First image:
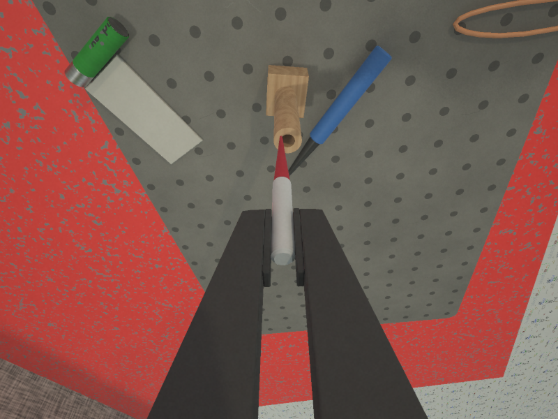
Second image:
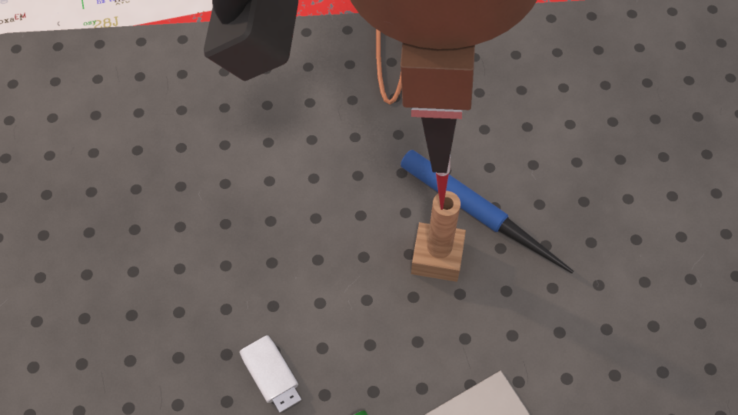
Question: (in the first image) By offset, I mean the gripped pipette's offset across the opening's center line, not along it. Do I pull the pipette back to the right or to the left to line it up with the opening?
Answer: right
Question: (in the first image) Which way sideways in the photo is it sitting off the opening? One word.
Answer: left
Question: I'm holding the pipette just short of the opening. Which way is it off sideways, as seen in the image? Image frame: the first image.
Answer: Left.
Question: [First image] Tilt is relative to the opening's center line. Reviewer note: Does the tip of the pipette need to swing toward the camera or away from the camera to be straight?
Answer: The tip needs to swing 3° toward the camera.
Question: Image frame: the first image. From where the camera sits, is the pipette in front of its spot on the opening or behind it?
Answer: in front
